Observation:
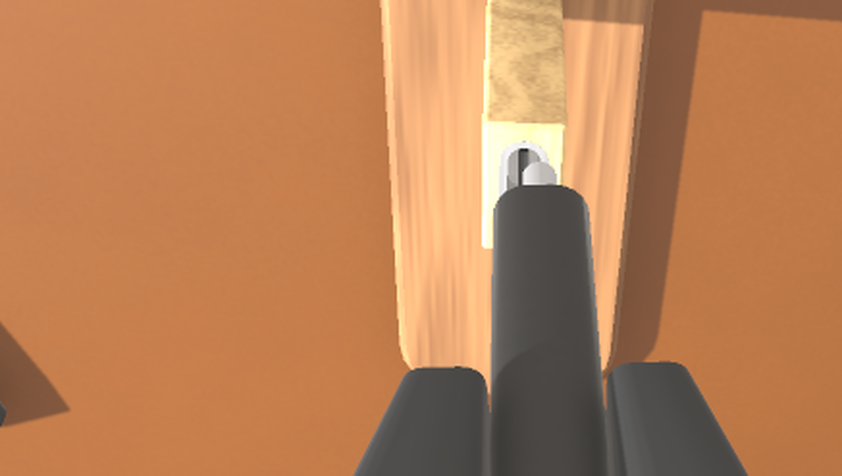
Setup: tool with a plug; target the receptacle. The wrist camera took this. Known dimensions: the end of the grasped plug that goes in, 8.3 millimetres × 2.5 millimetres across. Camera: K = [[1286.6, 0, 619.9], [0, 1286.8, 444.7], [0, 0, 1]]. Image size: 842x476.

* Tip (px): (540, 207)
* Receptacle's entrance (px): (523, 192)
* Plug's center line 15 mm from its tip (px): (544, 336)
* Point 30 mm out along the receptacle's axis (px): (524, 458)
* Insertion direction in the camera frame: [-0.05, -0.73, 0.69]
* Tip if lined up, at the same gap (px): (523, 260)
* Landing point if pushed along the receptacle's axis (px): (539, 140)
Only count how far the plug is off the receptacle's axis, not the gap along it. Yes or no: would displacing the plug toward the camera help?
No
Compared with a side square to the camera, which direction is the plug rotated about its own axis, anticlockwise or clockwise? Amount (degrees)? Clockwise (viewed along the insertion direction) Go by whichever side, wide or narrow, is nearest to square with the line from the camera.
0 degrees
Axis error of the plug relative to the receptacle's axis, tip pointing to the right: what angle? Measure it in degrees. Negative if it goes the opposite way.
0
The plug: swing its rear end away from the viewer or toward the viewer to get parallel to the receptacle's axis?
Away
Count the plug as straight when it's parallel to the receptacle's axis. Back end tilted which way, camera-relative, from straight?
Toward the camera.
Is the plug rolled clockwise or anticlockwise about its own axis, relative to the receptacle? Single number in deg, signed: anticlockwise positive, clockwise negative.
3
